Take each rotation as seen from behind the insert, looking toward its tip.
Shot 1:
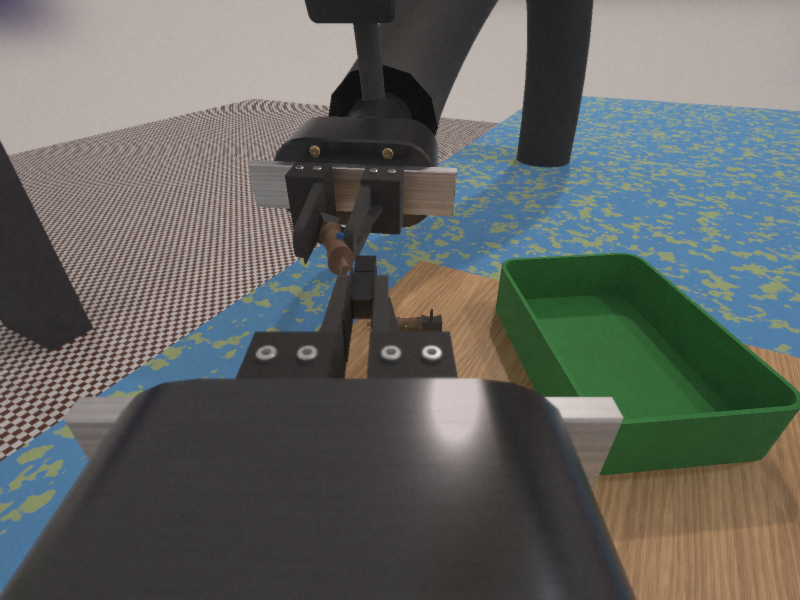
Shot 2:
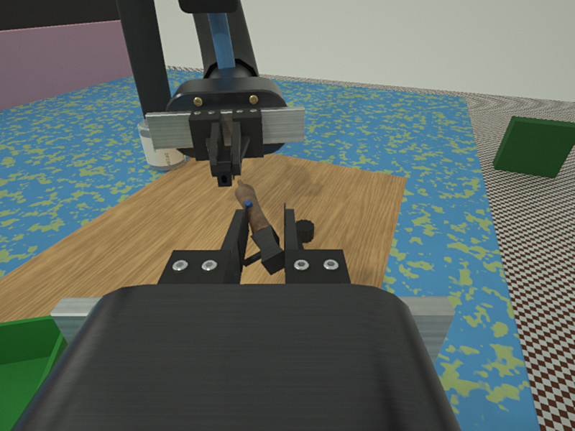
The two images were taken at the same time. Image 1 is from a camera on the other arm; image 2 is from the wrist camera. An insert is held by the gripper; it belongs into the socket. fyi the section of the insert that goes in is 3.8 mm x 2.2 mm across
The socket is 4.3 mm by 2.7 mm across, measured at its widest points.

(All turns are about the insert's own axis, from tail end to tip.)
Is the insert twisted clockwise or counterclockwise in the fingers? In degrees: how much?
counterclockwise, 20°
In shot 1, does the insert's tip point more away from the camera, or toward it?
toward
